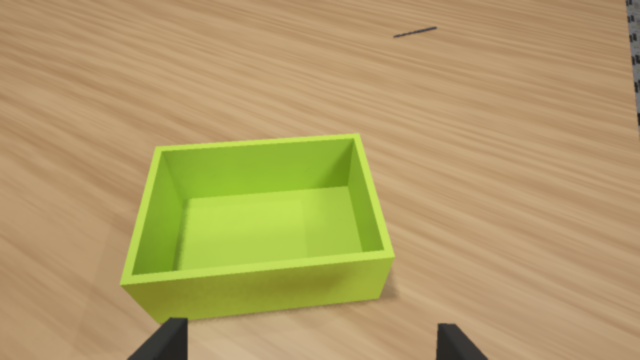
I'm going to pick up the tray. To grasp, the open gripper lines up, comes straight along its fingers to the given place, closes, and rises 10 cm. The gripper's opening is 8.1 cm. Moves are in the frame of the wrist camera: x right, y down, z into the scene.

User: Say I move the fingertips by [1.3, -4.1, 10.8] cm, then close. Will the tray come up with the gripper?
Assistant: Yes.

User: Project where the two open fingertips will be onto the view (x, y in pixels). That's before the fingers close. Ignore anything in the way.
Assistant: [273, 200] and [400, 203]

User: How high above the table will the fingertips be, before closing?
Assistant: 2.0 cm
